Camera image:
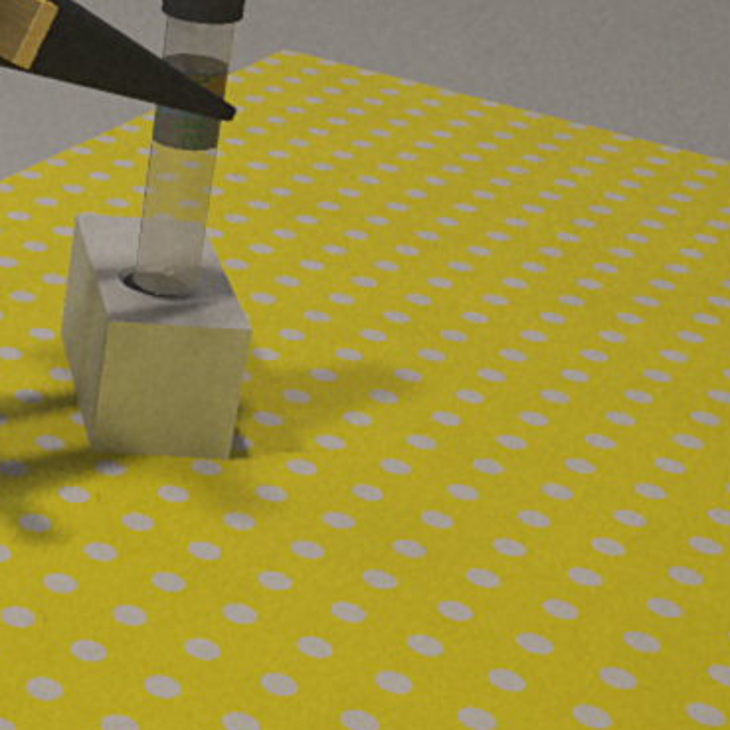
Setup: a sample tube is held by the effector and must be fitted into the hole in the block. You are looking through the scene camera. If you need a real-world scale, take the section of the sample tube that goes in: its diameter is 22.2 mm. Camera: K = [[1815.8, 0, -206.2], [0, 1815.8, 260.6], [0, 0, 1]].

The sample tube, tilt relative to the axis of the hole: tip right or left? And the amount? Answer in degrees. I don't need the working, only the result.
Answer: Right, 1.0°
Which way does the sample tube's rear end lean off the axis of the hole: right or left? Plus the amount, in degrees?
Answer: Left, 1.0°
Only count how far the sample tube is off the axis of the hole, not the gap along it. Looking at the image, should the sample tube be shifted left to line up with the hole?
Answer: Yes
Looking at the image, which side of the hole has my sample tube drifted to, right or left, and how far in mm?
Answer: Right, 3.5 mm
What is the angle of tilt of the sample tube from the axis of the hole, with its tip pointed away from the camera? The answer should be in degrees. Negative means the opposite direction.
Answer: -0.5
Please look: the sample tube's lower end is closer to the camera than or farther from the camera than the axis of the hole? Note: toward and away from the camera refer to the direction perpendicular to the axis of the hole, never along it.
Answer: Closer
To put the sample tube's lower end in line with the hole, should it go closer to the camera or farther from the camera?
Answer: Farther
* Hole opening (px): (155, 280)
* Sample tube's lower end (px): (165, 284)
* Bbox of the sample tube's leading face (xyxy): [136, 272, 193, 296]
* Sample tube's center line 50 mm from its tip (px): (183, 150)
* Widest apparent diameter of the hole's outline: 65 px
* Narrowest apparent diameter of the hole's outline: 25 px
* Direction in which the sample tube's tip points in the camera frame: [-0.04, 0.92, 0.40]
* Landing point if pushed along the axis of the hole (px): (164, 287)
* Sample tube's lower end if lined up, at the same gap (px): (156, 277)
